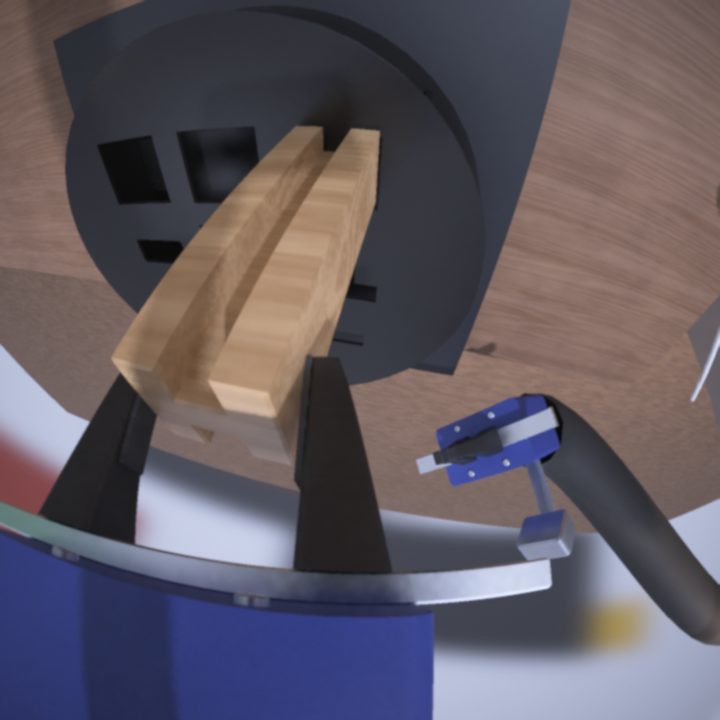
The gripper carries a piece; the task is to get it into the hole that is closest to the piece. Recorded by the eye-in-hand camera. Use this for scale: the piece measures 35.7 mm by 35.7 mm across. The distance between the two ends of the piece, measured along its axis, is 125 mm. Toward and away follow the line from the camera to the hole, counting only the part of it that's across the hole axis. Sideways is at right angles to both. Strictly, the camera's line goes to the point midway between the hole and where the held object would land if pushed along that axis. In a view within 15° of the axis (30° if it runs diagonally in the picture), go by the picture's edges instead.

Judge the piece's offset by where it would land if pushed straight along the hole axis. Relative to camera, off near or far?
Near
